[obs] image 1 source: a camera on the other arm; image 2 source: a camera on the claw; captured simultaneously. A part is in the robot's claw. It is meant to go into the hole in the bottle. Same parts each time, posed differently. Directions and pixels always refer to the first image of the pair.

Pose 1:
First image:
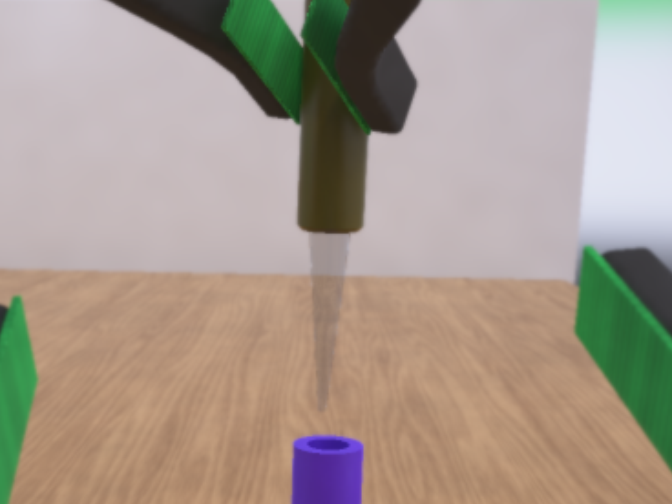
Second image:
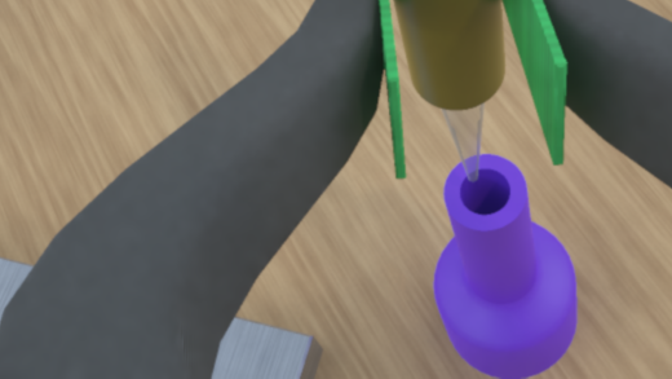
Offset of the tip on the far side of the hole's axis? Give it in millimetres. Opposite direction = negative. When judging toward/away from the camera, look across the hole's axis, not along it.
0.3
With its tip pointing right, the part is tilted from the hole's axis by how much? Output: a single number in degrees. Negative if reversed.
-1
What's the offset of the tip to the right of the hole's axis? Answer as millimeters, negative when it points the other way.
-1.5
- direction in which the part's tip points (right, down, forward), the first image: [-0.02, 0.96, 0.29]
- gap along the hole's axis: 7.2 mm

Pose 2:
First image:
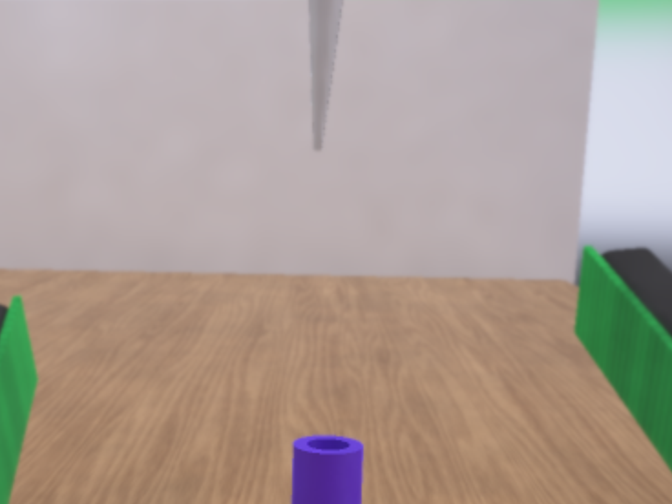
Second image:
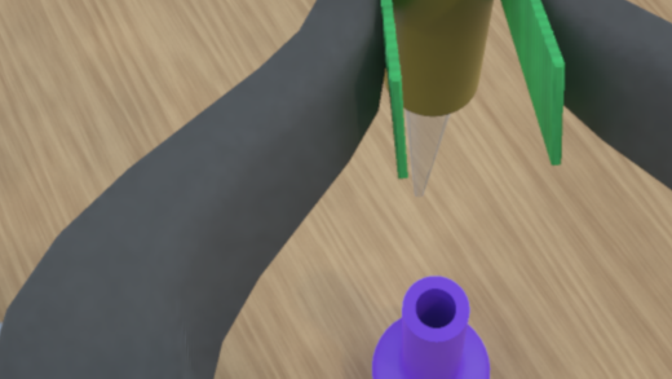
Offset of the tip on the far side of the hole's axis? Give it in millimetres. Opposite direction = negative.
2.1
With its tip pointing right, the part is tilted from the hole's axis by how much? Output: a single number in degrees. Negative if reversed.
-2
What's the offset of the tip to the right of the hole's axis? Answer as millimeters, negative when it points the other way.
-4.1
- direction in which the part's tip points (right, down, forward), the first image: [-0.04, 0.97, 0.25]
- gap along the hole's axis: 60.1 mm

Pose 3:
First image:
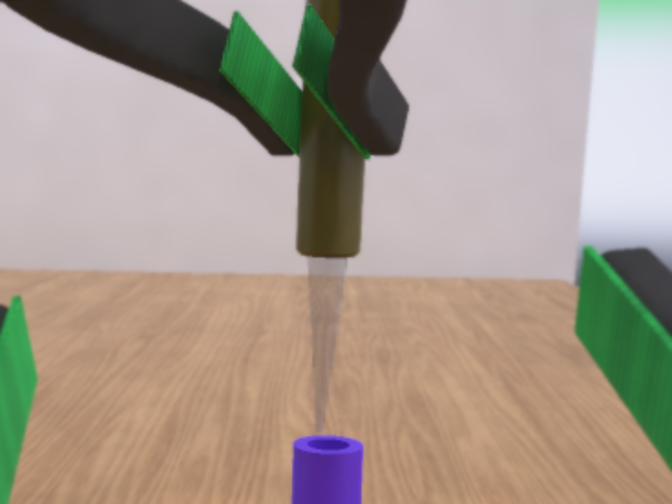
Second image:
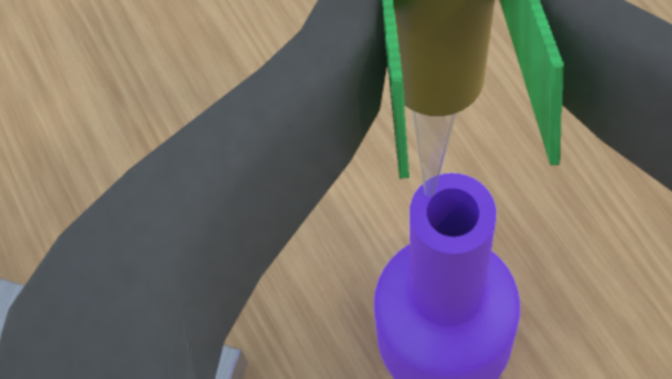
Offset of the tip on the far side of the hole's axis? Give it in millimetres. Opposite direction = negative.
4.5
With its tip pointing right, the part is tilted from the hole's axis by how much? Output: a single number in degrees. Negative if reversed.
-1
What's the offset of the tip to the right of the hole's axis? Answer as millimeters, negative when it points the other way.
-1.9
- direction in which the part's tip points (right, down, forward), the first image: [-0.03, 0.97, 0.24]
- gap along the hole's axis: 1.7 mm

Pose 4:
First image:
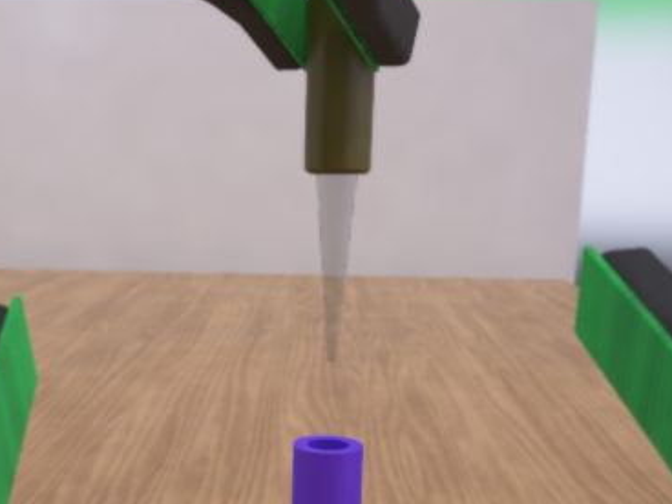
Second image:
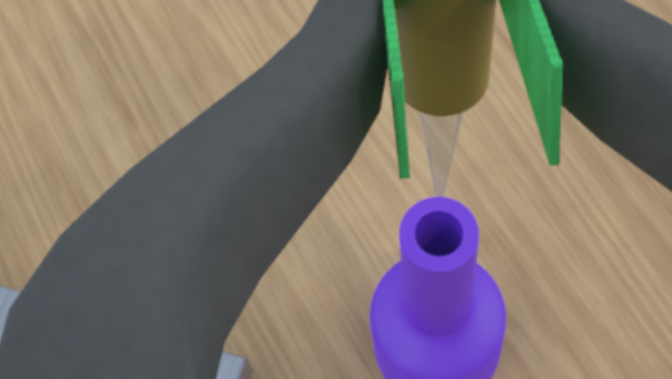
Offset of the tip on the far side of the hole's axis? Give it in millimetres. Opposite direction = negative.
0.0
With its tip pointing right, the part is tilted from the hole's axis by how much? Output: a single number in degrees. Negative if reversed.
0
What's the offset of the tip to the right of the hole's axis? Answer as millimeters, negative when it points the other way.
0.0
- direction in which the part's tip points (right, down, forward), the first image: [-0.01, 0.97, 0.23]
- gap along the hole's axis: 18.0 mm

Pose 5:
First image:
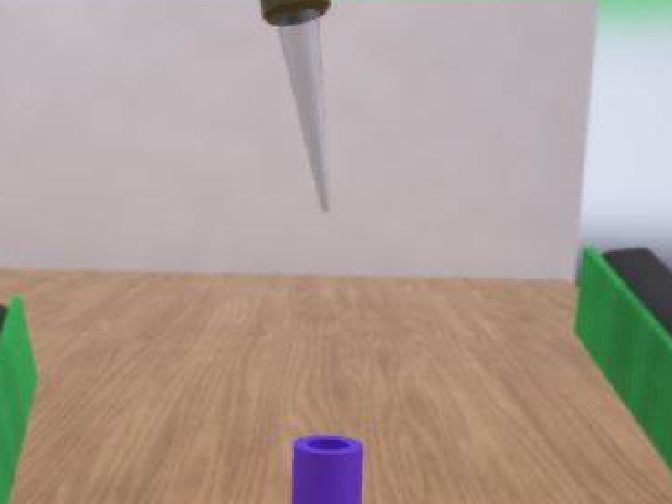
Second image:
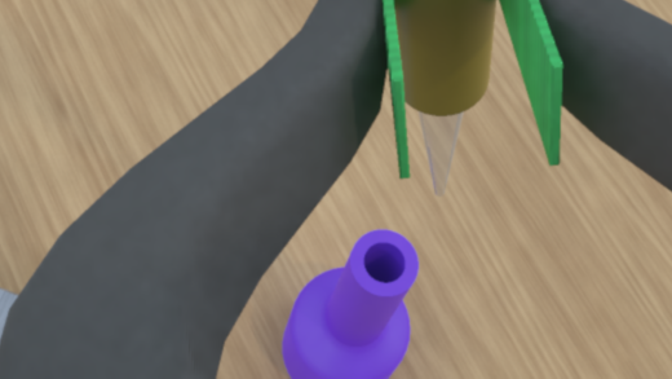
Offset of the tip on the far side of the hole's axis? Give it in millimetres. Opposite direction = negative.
-4.4
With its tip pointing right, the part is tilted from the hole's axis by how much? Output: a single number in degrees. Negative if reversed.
11
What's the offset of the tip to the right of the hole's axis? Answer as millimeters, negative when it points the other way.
-1.8
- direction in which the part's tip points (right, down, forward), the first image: [0.16, 0.98, 0.09]
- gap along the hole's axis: 48.5 mm
